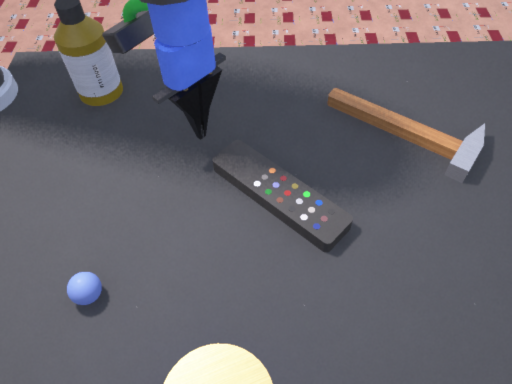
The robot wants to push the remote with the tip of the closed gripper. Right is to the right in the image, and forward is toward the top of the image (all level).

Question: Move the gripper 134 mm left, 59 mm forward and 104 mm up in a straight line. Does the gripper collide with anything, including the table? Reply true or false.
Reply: false
